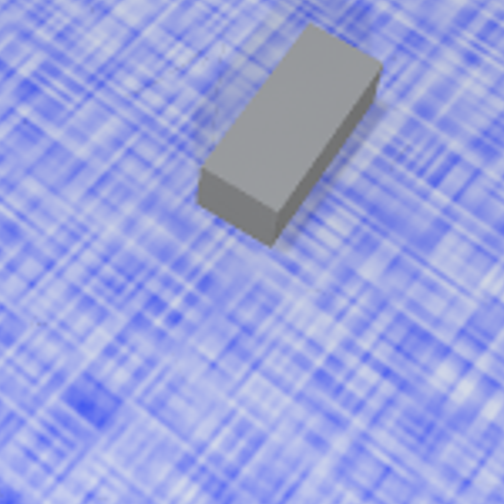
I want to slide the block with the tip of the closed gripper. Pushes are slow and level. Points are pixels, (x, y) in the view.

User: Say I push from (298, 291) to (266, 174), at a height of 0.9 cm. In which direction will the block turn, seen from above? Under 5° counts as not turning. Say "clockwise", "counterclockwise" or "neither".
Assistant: clockwise

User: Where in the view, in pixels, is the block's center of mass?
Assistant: (290, 133)
